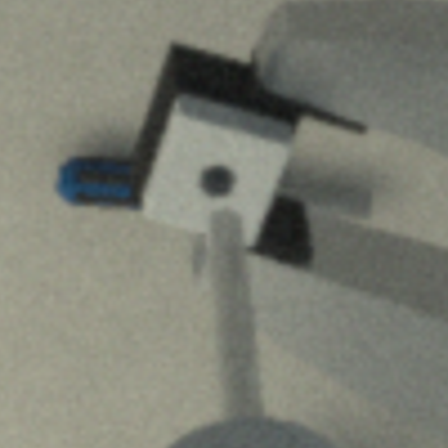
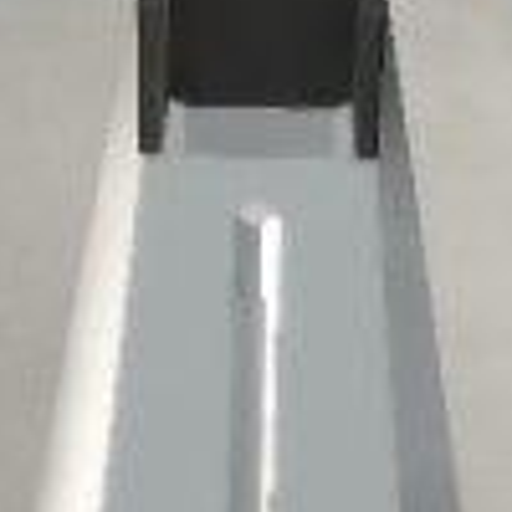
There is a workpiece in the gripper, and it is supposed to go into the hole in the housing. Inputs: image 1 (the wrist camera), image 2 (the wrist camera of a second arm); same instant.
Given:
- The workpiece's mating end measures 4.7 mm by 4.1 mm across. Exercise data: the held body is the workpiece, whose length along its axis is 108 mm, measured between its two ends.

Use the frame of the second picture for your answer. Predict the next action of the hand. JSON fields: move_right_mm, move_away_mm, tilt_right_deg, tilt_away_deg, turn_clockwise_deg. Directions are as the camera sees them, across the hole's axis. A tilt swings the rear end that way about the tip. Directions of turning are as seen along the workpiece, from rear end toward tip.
{"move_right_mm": 0.1, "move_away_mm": 0.3, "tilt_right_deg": 0, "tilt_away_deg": 0, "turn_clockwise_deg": 5}
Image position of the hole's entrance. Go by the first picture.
(217, 181)
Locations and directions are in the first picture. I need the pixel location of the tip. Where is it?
(223, 221)
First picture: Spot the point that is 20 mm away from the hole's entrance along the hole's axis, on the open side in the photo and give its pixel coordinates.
(223, 252)
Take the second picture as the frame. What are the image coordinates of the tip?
(255, 212)
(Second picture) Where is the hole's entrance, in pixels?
(259, 122)
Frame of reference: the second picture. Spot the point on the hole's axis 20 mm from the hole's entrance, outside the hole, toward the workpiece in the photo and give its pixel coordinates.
(255, 269)
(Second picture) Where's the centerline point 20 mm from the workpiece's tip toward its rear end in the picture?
(252, 353)
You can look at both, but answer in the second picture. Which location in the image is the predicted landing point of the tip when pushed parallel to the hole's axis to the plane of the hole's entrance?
(258, 123)
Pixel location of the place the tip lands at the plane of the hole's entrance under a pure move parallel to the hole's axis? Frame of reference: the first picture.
(220, 181)
